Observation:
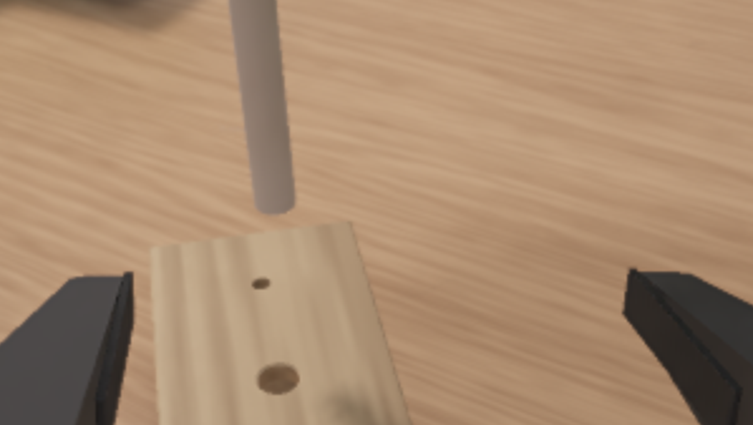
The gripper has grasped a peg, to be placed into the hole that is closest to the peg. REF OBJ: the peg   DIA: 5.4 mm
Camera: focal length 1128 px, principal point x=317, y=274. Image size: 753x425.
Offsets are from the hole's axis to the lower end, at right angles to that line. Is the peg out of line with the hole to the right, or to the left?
right
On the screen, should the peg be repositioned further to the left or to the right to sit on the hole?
It should be repositioned further to the left.
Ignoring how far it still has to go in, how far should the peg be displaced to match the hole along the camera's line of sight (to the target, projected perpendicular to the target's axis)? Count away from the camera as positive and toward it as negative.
-6 mm
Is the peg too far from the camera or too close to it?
Too far from the camera, by 6 mm.
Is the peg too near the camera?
No
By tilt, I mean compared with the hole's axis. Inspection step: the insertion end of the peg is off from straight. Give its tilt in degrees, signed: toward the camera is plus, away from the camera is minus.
-3°
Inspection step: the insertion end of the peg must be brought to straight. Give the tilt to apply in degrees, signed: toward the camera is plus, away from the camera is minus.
3°
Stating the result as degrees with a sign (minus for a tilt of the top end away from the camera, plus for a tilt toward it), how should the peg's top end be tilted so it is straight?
-3°
